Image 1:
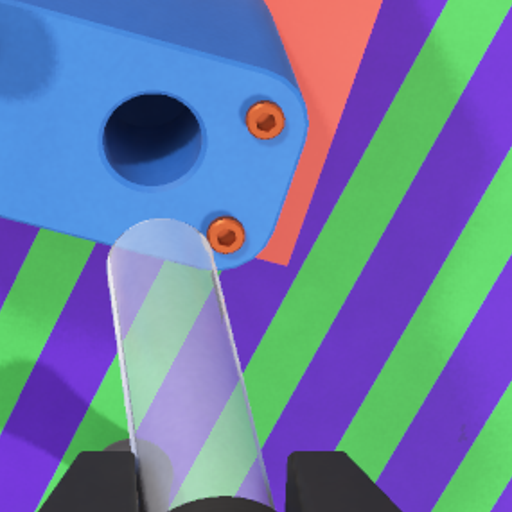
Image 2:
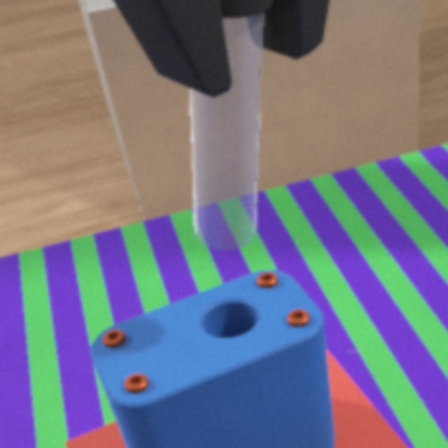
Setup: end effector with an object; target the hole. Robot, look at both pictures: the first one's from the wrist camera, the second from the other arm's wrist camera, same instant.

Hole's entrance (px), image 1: (152, 142)
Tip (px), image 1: (159, 258)
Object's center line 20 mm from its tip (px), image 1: (182, 383)
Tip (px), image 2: (225, 232)
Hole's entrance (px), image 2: (230, 317)
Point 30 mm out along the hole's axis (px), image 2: (203, 188)
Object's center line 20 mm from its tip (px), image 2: (225, 134)
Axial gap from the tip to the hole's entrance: 22.5 mm
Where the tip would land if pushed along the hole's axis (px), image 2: (243, 326)
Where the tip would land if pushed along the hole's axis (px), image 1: (152, 176)
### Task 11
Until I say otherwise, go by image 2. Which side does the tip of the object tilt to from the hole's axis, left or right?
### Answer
Left
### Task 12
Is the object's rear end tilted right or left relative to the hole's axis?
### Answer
Right
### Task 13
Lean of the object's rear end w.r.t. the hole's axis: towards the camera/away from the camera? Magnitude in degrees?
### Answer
6° towards
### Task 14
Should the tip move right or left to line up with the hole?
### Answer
Left
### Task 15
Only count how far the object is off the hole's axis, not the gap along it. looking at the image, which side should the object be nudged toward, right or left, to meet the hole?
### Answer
left
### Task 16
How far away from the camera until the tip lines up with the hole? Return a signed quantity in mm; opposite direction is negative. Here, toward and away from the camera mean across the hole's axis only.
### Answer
3.6
